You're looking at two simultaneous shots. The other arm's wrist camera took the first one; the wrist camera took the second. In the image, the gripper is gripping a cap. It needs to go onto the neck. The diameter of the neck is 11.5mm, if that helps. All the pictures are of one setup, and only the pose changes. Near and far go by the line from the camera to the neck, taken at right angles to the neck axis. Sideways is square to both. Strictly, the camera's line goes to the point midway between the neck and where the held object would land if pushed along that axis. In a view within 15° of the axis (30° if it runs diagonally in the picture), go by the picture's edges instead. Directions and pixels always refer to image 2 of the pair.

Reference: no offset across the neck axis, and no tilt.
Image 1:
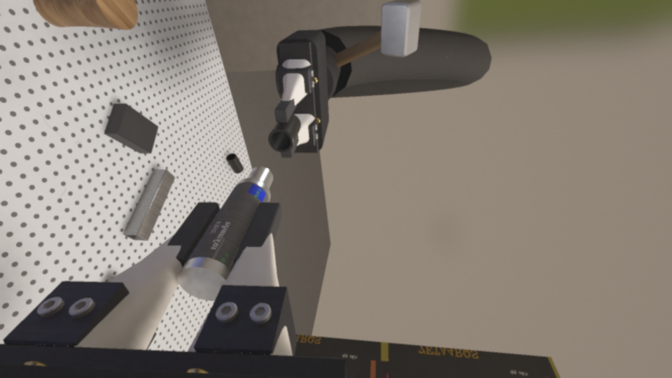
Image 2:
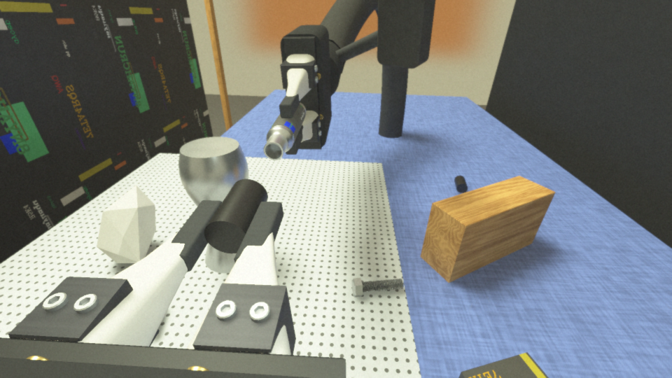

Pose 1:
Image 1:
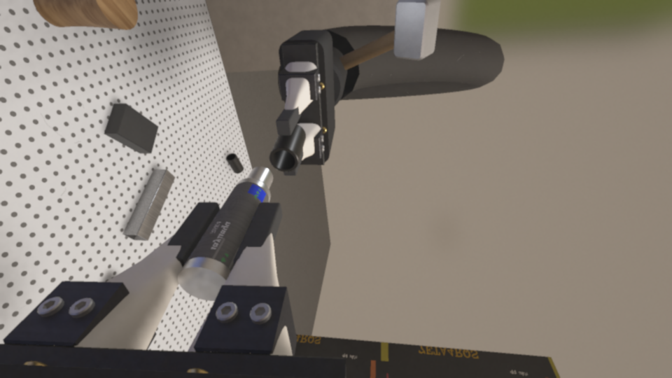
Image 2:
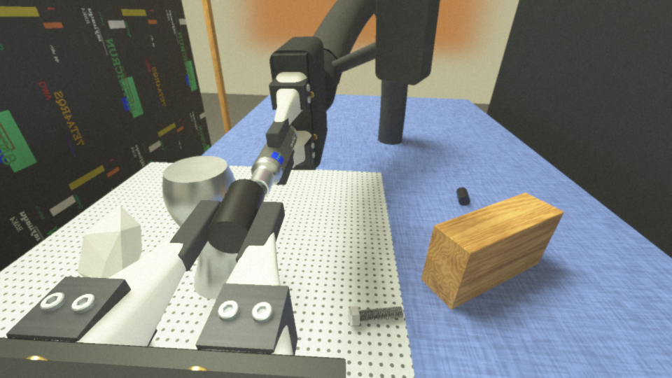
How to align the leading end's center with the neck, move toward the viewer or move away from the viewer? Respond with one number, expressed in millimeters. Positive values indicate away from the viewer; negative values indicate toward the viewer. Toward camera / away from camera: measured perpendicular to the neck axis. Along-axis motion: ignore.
7.1
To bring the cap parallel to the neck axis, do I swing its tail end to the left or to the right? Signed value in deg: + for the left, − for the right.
4
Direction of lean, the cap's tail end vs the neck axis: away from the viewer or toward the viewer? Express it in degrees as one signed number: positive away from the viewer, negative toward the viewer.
-3
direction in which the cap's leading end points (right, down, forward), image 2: [-0.02, -0.56, 0.83]
